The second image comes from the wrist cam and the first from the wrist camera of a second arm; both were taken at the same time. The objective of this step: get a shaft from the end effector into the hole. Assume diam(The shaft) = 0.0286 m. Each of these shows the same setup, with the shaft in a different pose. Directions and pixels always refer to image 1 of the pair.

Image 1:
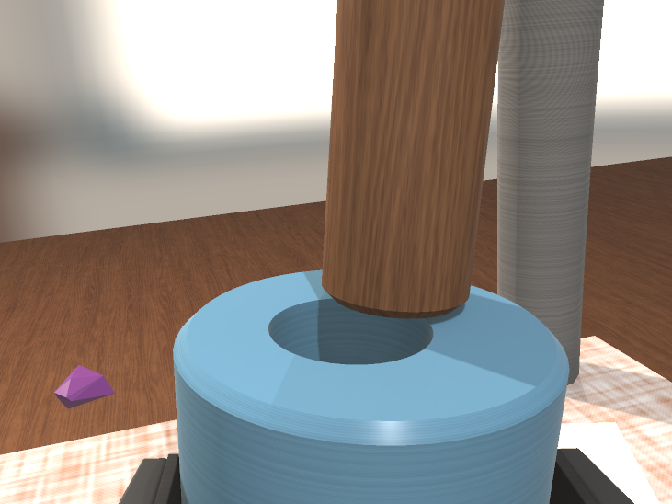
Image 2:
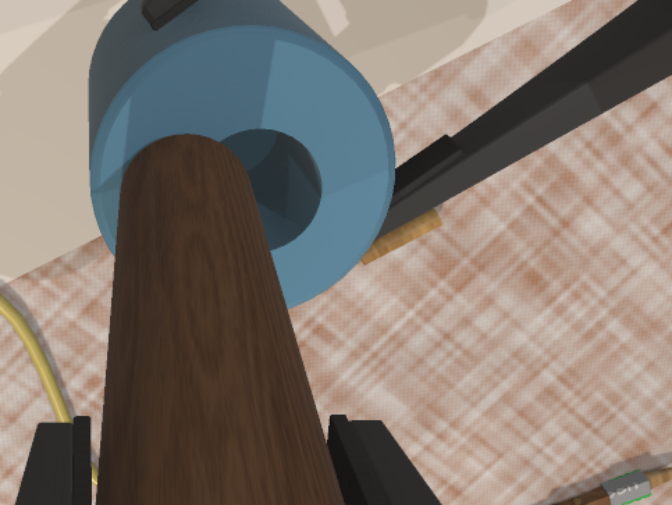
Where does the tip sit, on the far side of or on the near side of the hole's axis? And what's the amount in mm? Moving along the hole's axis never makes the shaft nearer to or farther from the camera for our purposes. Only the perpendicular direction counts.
14 mm to the far side
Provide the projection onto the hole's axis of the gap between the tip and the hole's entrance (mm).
1

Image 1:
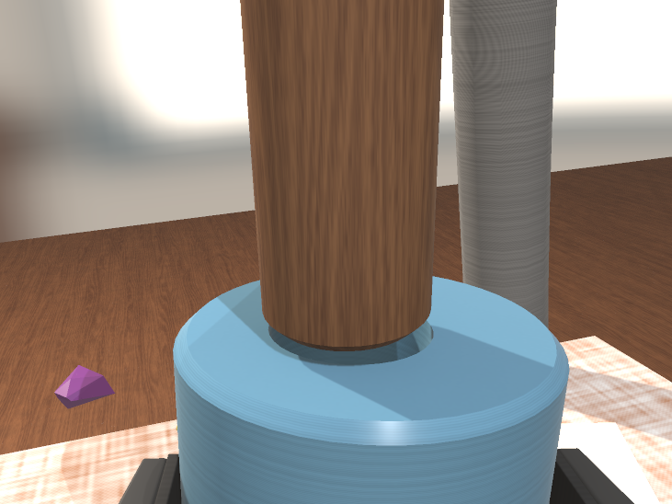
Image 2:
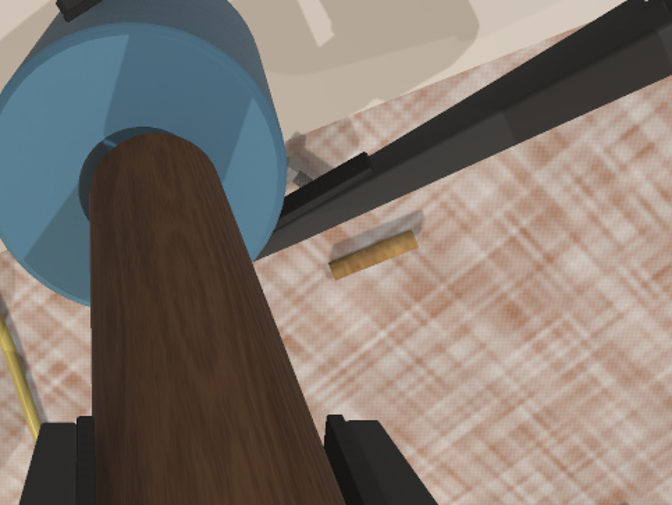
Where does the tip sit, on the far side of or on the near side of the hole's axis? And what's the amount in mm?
3 mm to the near side
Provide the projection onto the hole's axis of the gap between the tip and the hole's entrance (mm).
3

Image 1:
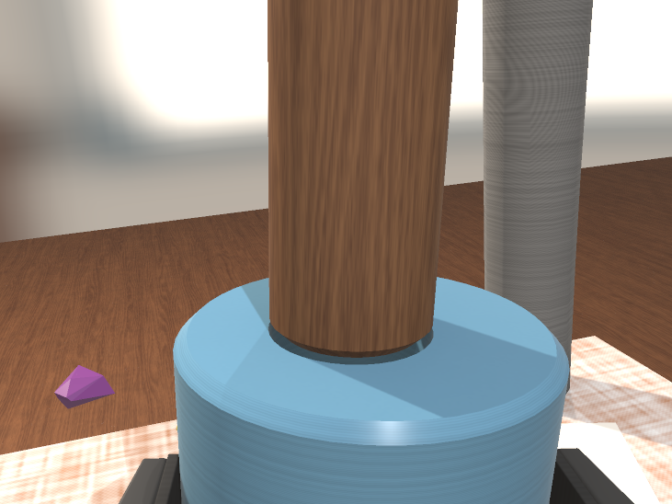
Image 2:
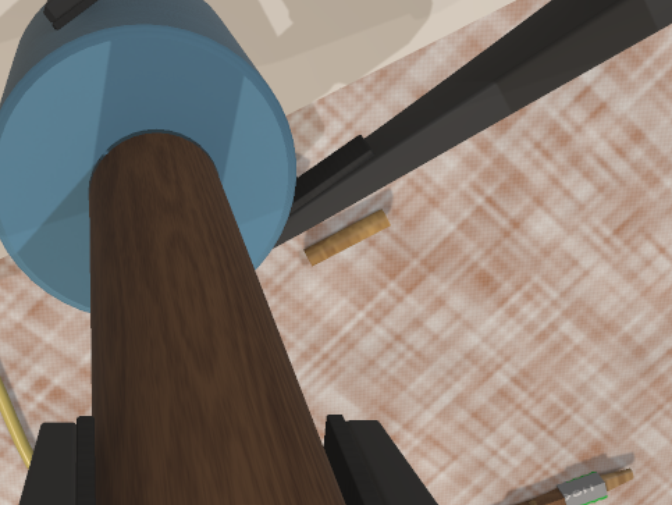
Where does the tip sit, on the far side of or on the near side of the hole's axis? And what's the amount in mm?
0 mm
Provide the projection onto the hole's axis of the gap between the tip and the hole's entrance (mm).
0
